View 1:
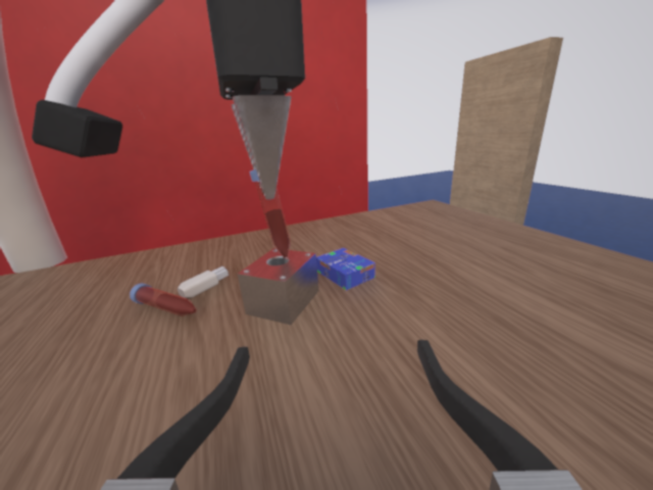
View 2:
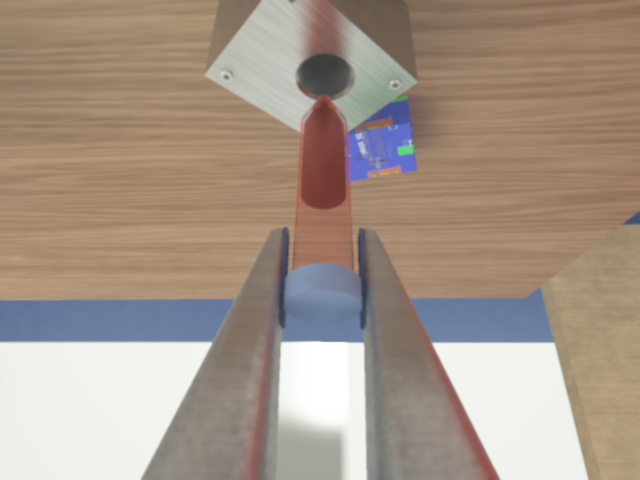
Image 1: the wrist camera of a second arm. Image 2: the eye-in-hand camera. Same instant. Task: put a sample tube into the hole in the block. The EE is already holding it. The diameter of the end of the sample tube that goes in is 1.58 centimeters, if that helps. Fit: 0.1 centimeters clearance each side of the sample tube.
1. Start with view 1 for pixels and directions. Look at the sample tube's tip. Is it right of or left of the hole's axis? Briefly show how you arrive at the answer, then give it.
Tip at (286, 257), hole at (277, 260)
Gap along the axis ≈ 1.7 mm
Pushed straight in, it lands at (286, 259)
Its miss has a component of 8.5 px right
Scale that way ≈ 1.13 px/mm
Offset = 8.5 / 1.13 = 7.5 mm
So: Right

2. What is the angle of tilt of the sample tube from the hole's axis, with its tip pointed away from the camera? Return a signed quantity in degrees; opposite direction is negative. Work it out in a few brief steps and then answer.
If it were straight, the sample tube would be seen about 66° from end-on
It's seen about 65° from end-on
Its rear end leans 66 - 65 = 1° closer to the camera, so its tip points farther from the camera
So: 1

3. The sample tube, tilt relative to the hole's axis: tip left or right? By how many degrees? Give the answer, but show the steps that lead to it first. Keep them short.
Tip at (286, 257)
50 mm back along its center line: (271, 204)
If it were straight, that would be at (278, 202)
The difference has a component of 7.8 px left
At about 1.23 px/mm, that's 7.8 / 1.23 = 6.3 mm
Its rear end leans asin(6.3 / 50) = 7° that way, so its tip points right
So: 7° right
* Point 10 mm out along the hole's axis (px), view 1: (276, 250)
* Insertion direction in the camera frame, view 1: [0.06, 0.92, 0.38]
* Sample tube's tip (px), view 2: (324, 99)
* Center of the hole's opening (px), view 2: (325, 78)
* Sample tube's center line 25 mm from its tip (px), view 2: (323, 150)
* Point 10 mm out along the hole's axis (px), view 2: (324, 100)
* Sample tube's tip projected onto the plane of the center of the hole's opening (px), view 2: (324, 96)
